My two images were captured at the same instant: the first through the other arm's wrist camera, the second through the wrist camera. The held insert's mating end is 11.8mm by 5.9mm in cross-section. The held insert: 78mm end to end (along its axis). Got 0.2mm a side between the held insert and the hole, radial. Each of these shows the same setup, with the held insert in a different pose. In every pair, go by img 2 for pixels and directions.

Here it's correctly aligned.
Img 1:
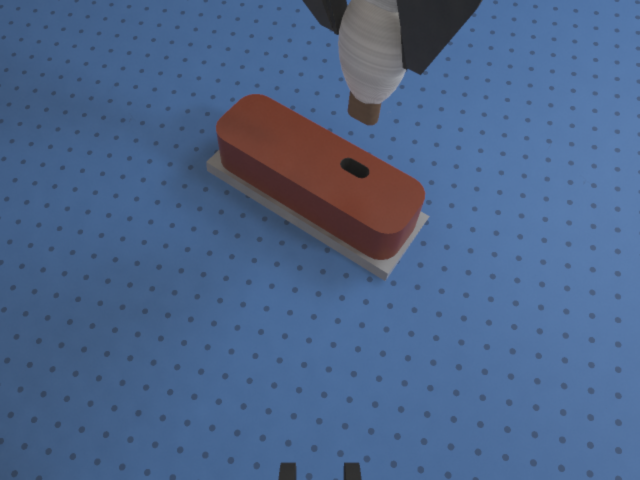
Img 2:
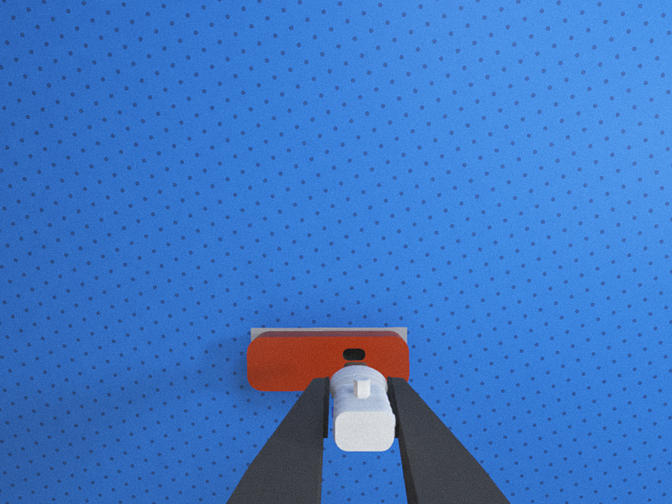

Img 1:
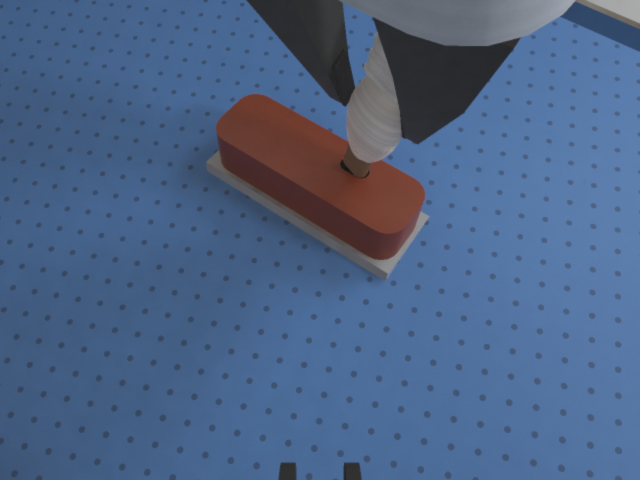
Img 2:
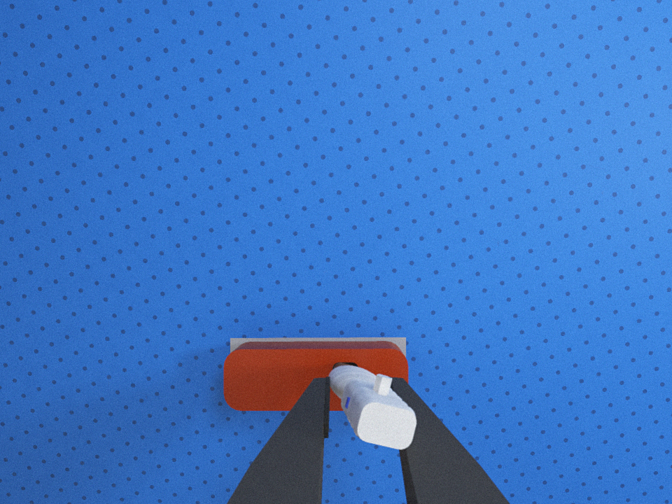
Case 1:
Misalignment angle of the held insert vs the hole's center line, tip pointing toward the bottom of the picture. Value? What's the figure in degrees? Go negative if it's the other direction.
1.8
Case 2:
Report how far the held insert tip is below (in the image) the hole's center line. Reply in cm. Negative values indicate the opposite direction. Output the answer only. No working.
0.01
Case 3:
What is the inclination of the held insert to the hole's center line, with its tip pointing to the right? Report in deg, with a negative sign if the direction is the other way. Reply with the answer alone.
-8.7
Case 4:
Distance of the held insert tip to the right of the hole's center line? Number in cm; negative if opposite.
0.00
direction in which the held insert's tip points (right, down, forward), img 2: [-0.14, 0.04, 0.99]
